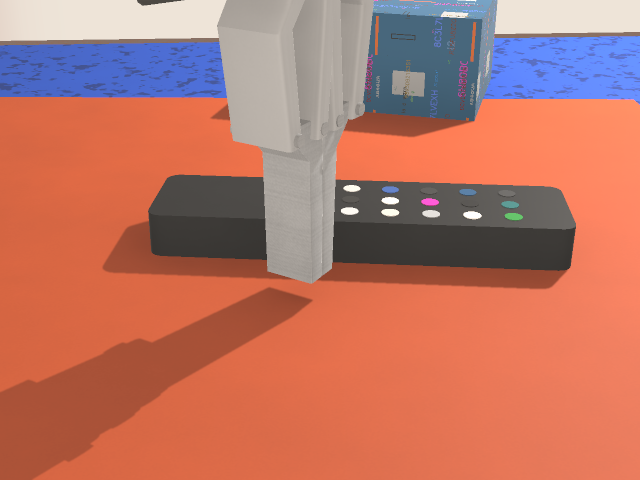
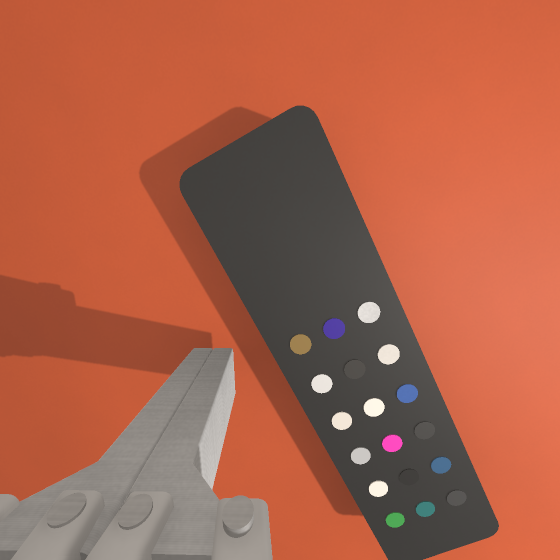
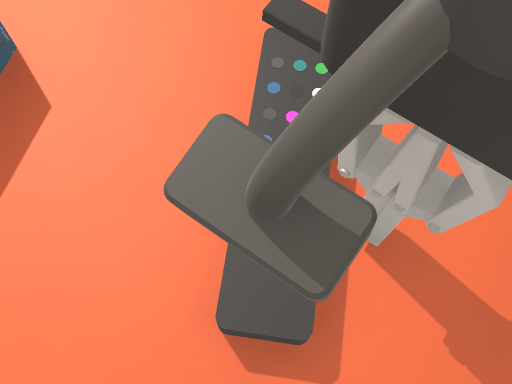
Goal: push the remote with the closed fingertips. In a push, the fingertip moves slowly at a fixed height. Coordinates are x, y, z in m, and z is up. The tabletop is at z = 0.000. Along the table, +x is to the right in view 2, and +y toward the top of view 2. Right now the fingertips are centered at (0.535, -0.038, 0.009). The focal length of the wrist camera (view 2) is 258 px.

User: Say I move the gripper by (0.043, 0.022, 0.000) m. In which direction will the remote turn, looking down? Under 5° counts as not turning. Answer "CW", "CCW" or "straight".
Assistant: CW

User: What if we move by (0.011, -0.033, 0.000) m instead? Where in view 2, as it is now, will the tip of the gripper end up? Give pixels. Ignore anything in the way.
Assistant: (247, 446)
